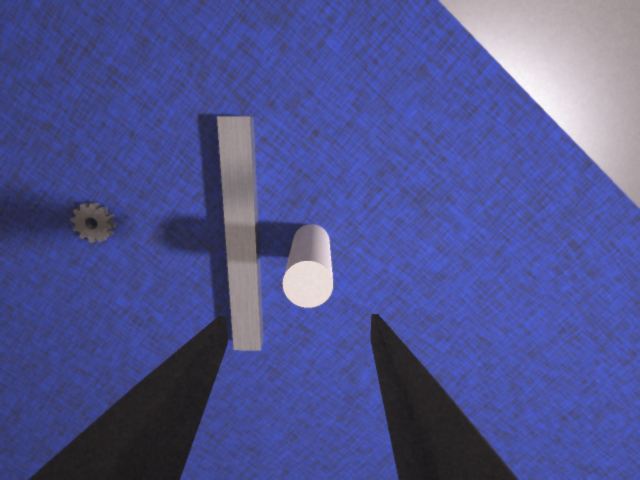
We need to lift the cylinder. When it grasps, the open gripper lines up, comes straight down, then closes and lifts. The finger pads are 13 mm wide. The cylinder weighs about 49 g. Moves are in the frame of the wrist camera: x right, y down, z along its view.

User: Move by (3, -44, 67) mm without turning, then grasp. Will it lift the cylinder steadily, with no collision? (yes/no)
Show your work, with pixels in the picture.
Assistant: Open fingertips: (260, 228) and (360, 227)
Their height above the table: 64 mm
Way in: clear.
Between the pads: nothing. They close 6 mm to the side of it.
Answer: no

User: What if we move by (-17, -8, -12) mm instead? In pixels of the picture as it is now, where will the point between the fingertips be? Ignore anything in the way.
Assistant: (252, 314)

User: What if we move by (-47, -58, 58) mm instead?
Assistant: (224, 202)
